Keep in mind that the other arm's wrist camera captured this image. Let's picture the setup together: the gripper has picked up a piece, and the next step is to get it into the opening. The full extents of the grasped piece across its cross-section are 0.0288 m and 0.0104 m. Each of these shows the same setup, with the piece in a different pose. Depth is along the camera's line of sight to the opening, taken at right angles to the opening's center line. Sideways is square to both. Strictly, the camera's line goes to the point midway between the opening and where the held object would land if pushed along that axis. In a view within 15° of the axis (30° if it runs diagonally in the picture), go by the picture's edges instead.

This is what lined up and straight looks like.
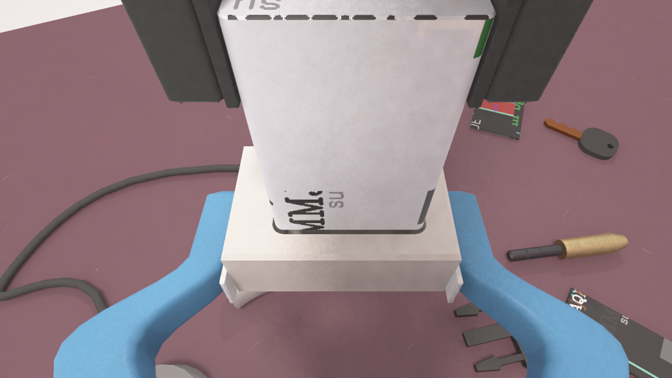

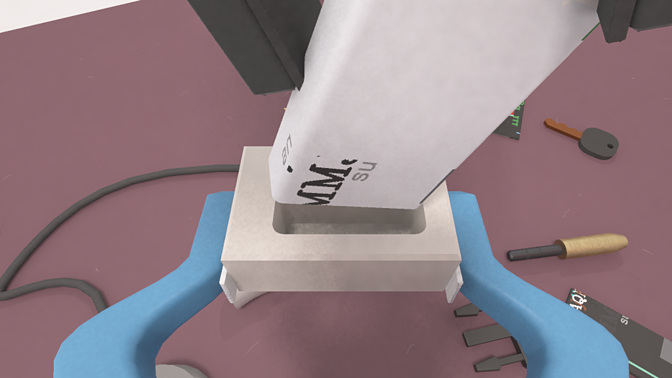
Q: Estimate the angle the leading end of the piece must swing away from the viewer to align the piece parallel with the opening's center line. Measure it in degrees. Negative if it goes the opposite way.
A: 1
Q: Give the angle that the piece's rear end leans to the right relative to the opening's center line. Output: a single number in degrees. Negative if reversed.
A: 21
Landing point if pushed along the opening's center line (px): [346, 207]

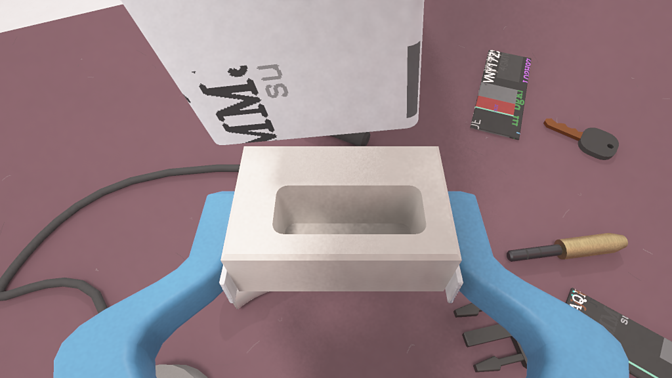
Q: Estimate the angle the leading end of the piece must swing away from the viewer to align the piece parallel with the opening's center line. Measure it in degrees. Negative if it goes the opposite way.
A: -4
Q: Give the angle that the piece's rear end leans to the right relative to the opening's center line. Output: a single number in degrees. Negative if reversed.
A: -8
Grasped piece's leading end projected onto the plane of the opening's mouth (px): [321, 210]

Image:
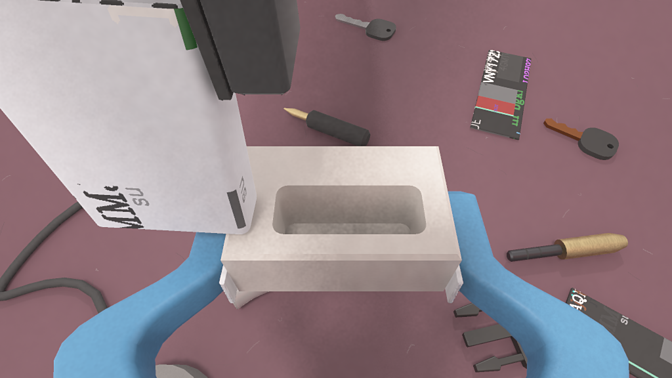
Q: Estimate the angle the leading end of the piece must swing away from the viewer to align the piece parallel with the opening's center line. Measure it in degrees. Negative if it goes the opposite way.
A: 1
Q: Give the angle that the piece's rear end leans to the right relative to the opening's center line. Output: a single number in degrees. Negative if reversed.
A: 4
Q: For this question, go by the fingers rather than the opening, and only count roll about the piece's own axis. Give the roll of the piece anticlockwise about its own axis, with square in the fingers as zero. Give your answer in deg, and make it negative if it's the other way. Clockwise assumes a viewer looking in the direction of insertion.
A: 0
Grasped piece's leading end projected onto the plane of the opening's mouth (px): [183, 213]

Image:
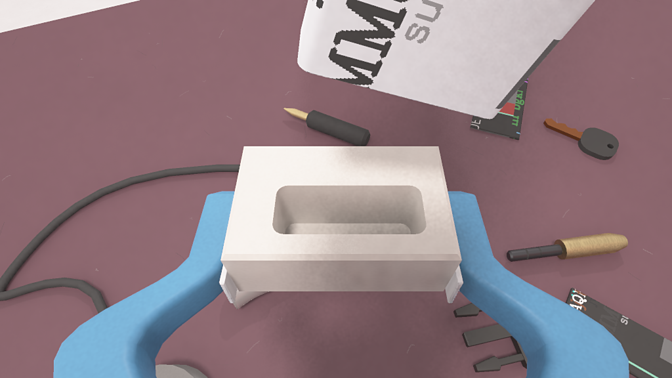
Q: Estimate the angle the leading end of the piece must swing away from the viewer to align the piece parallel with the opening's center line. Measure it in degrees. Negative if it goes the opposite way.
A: 2
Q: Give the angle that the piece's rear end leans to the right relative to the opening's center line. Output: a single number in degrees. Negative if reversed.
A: 17
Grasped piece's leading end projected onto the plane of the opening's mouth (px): [381, 197]

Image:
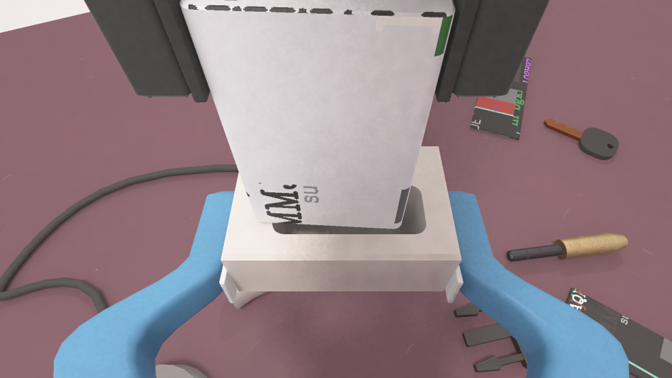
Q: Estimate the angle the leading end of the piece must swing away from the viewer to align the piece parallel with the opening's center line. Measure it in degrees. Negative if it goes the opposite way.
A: 0
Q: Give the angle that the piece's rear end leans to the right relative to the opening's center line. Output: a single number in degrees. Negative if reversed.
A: 0
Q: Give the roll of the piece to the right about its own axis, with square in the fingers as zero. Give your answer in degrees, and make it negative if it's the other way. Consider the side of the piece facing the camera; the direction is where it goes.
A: -3
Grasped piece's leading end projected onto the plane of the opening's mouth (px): [329, 205]

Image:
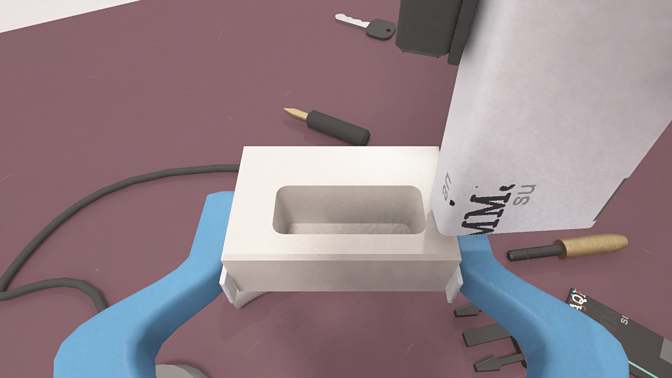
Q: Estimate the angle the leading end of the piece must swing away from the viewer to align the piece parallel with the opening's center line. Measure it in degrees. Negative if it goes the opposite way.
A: 7
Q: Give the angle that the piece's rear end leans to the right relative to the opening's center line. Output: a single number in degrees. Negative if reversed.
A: -4
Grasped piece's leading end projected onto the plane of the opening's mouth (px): [503, 218]

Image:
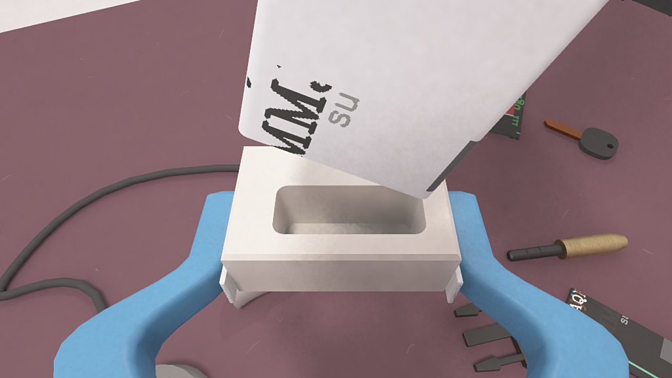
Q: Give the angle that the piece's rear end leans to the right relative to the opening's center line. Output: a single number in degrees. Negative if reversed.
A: 18
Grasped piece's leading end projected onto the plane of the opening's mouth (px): [341, 222]
